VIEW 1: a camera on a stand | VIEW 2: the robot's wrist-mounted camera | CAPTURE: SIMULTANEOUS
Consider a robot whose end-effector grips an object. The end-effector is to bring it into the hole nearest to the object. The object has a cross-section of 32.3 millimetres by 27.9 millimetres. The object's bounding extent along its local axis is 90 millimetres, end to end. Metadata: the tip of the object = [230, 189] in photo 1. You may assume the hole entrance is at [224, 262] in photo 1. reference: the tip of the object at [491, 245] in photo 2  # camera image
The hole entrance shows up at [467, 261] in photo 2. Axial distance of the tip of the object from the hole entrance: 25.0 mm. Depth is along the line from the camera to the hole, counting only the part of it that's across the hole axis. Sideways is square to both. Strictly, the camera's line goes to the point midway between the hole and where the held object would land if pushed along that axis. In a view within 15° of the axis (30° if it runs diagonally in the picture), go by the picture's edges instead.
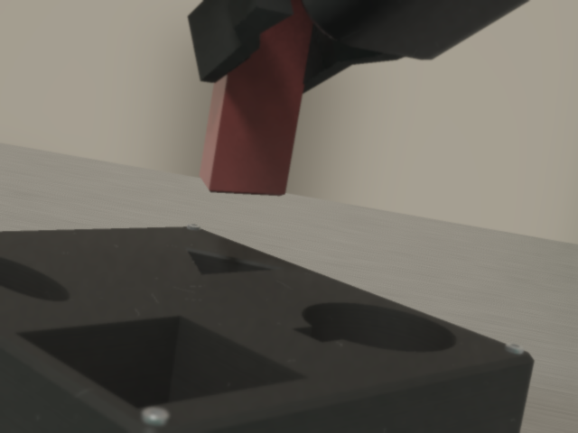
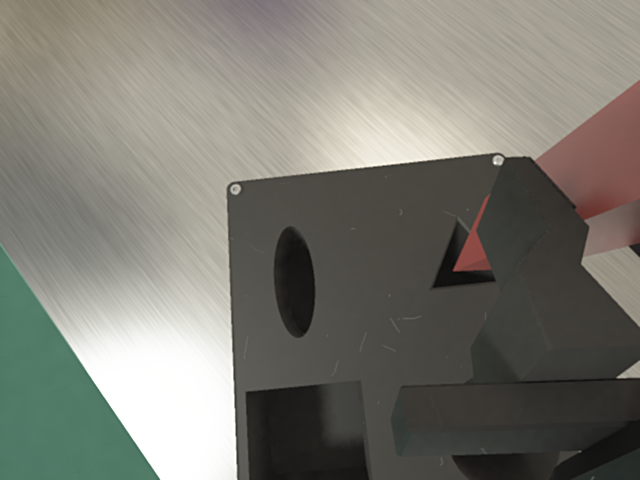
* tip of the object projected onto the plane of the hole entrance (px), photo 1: [220, 261]
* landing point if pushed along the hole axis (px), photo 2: [466, 257]
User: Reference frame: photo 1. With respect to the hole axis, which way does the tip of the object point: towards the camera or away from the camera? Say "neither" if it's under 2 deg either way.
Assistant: neither
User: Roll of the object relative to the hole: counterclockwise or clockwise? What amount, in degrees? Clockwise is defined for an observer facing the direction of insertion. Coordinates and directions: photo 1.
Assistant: 4 deg clockwise
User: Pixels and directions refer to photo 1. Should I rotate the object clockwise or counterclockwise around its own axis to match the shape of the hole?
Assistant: counterclockwise
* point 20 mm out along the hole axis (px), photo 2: [486, 253]
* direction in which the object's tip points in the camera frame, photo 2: [0.02, 0.23, 0.97]
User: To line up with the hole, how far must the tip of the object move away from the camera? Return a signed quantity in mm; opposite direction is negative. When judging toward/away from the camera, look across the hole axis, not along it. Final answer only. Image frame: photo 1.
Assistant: -1.7
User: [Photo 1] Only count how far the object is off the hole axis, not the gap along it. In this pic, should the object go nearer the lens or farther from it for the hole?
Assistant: Nearer
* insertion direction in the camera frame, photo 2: [0.04, 0.23, 0.97]
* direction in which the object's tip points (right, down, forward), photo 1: [-0.17, 0.97, 0.15]
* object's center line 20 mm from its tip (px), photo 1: [240, 130]
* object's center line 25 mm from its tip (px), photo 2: [531, 227]
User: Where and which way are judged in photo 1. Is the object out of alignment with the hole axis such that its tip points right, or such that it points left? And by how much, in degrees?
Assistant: 1 deg left
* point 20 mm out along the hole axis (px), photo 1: [232, 205]
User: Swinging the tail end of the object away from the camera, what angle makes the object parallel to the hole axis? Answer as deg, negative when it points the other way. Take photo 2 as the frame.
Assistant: -1
